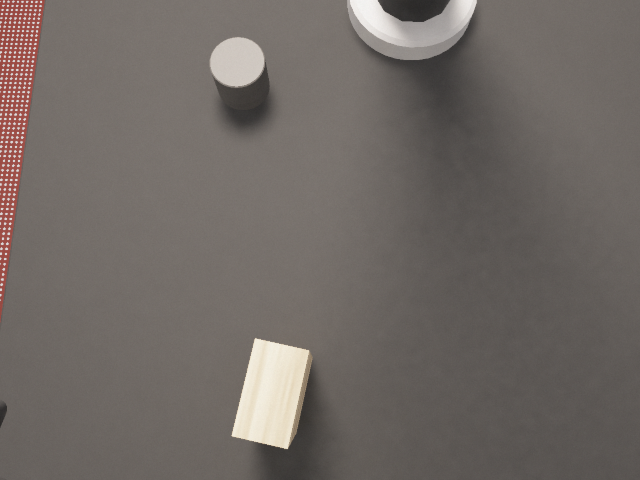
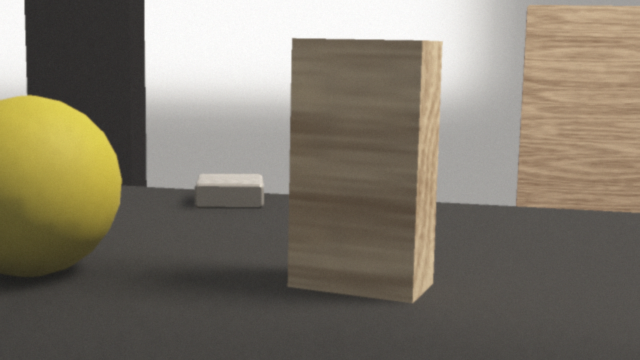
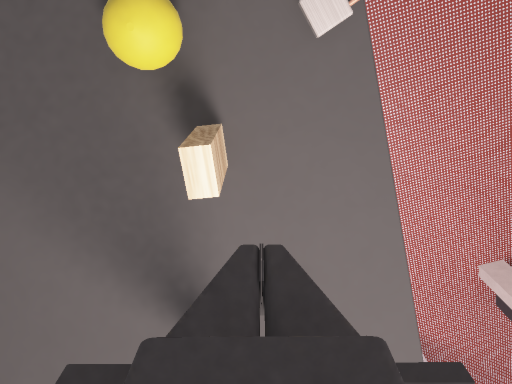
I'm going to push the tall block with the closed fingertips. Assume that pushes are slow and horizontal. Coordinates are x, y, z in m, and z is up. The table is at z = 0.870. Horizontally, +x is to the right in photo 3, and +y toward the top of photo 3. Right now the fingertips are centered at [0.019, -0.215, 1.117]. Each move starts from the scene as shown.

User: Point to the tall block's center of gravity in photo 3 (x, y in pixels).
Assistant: [206, 157]

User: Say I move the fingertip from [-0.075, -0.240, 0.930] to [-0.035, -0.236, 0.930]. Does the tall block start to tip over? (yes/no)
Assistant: yes

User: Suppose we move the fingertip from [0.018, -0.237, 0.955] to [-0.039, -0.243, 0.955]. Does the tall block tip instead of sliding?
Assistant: Yes.
